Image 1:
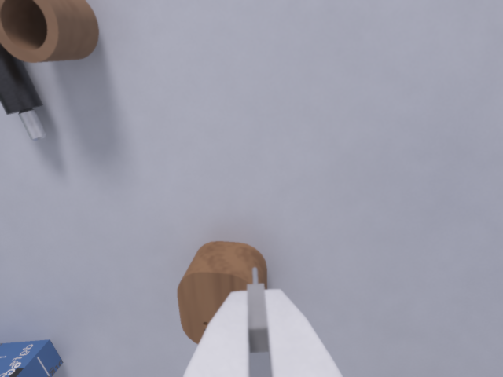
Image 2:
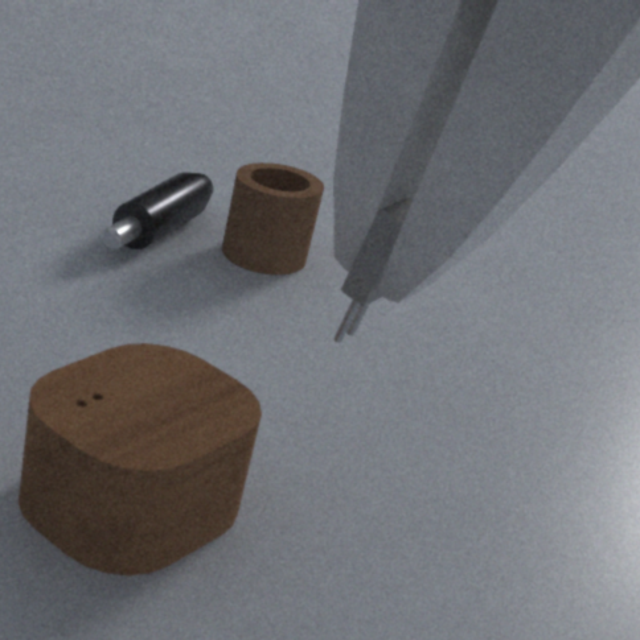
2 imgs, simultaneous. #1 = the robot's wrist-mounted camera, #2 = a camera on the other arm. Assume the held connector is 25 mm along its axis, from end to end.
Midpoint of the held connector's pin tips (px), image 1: (255, 274)
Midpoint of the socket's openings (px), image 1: (205, 327)
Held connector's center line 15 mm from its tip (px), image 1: (257, 310)
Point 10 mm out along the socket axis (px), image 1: (197, 349)
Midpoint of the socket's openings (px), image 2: (89, 399)
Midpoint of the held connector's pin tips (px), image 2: (343, 336)
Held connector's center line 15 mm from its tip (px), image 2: (380, 261)
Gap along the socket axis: 11 mm
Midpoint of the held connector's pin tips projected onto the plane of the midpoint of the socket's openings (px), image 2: (327, 395)
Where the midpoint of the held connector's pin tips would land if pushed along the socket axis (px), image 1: (260, 252)
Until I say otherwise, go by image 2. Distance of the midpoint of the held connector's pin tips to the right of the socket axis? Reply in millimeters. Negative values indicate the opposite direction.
37
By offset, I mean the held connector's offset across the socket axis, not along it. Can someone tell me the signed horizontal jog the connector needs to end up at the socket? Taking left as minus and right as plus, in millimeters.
-37 mm
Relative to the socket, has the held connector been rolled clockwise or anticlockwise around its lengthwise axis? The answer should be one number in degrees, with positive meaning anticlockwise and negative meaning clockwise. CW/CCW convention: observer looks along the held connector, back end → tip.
1
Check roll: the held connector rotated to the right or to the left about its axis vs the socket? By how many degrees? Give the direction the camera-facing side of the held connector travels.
1° right
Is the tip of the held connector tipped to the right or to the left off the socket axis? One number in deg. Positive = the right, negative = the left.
-8
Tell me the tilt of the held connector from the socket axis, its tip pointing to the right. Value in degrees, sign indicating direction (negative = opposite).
-8
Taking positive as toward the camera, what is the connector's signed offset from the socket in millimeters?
-16 mm
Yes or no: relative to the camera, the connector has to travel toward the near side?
Yes
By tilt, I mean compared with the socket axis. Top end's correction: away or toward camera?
away
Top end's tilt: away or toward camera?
toward
